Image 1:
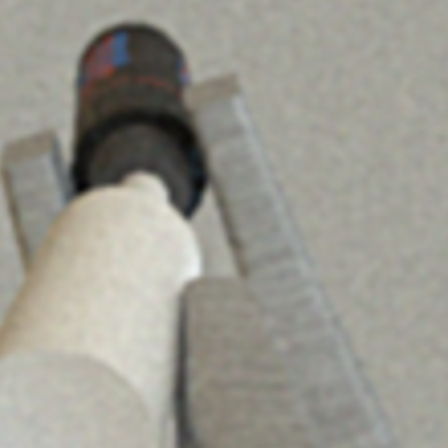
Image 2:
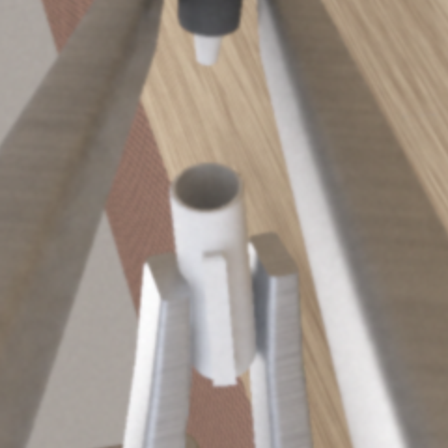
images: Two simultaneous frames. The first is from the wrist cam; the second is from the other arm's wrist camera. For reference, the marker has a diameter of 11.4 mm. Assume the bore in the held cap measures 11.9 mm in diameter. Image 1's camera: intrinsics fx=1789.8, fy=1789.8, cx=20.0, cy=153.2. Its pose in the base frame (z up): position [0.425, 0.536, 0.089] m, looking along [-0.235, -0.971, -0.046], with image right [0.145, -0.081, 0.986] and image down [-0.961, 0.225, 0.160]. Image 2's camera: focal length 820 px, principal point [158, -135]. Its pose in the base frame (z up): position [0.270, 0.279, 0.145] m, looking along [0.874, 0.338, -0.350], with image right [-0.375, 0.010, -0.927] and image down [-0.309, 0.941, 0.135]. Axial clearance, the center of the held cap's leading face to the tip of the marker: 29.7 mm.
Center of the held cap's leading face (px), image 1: [120, 261]
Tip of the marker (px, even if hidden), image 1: [142, 217]
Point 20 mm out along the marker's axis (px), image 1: [146, 273]
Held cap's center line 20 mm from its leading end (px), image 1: [92, 341]
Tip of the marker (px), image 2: [207, 59]
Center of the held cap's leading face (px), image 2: [207, 186]
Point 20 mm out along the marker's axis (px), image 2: [202, 158]
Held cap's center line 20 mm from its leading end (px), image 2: [214, 270]
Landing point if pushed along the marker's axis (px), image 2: [214, 45]
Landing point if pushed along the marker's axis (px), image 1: [118, 179]

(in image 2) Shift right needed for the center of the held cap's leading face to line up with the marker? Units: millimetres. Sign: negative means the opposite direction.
-1.1

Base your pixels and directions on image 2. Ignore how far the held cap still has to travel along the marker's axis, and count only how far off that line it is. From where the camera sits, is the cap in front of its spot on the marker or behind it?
behind

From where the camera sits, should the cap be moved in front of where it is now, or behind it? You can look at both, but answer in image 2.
in front
